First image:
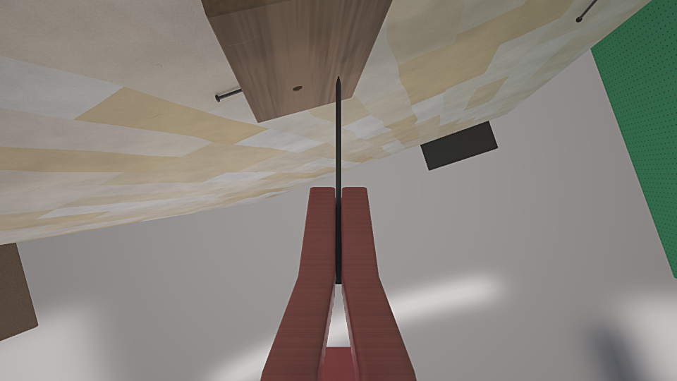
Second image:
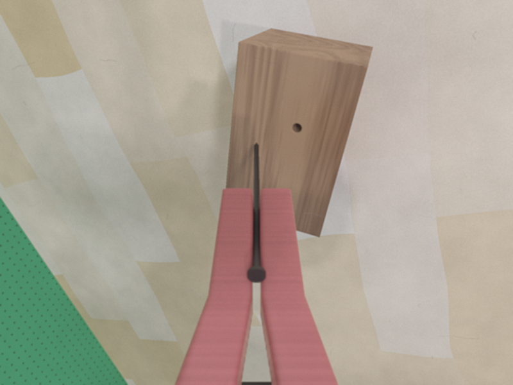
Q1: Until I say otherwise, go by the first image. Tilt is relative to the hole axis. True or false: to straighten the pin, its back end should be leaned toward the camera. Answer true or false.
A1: false
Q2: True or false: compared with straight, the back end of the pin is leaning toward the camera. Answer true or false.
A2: true
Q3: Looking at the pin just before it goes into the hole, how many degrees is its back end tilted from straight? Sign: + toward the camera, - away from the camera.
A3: +2°
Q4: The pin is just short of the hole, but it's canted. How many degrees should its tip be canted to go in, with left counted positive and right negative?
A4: +18°
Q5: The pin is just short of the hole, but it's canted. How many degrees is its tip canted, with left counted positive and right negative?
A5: -18°
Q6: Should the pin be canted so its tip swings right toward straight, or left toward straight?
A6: Left
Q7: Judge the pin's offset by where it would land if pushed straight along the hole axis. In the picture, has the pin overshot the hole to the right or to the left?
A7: It has overshot to the right.
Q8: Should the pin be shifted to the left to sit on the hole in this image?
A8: Yes
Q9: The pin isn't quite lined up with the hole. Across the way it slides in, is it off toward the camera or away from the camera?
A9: toward
